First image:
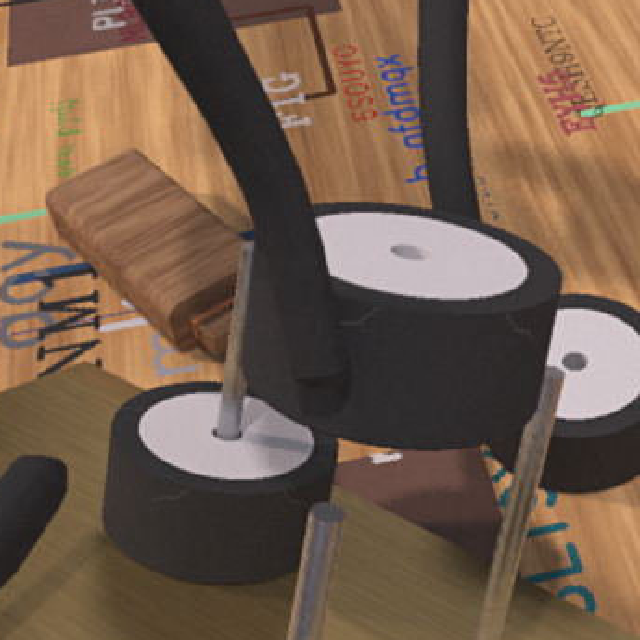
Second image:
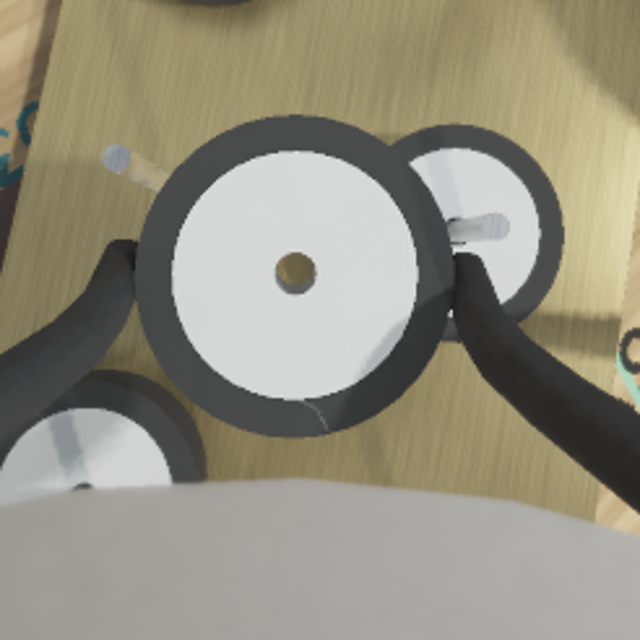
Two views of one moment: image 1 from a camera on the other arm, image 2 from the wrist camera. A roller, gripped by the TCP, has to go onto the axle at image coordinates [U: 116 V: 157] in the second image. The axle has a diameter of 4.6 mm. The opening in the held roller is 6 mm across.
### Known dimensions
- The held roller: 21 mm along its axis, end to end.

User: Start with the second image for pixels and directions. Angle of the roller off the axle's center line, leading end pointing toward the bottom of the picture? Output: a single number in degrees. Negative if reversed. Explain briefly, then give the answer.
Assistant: Leading end at (295, 266)
20 mm back along its center line: (295, 273)
If it were straight, that would be at (295, 268)
The difference has a component of 5.4 px toward the bottom of the picture
At about 7.16 px/mm, that's 5.4 / 7.16 = 0.8 mm
Its rear end leans asin(0.8 / 20) = 2° that way, so its leading end points toward the top of the picture
Final answer: -2

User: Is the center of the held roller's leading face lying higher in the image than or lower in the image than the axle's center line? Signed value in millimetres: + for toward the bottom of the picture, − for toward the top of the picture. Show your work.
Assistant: Leading end at (295, 266), axle at (116, 157)
Gap along the axis ≈ 3.6 mm
Pushed straight on, it lands at (295, 265)
Its miss has a component of 107.8 px toward the bottom of the picture
Scale that way ≈ 6.07 px/mm
Offset = 107.8 / 6.07 = 17.8 mm
Final answer: 17.8

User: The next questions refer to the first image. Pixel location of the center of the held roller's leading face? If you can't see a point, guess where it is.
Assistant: (390, 380)

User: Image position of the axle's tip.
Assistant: (552, 371)

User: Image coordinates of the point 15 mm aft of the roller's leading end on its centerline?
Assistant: (404, 289)

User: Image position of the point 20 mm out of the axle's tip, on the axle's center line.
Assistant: (578, 262)

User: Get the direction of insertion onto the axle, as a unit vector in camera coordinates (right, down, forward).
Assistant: [-0.19, 0.91, 0.36]

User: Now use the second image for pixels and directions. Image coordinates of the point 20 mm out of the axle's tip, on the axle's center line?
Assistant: (92, 145)

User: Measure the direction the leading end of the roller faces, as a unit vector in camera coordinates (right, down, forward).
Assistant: [-0.05, 0.11, 0.99]

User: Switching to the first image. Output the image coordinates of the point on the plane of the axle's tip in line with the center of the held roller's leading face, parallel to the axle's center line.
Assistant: (386, 401)

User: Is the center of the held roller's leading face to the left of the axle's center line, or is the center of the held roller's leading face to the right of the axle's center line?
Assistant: Left

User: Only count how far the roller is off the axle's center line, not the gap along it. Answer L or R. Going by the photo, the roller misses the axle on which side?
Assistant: L
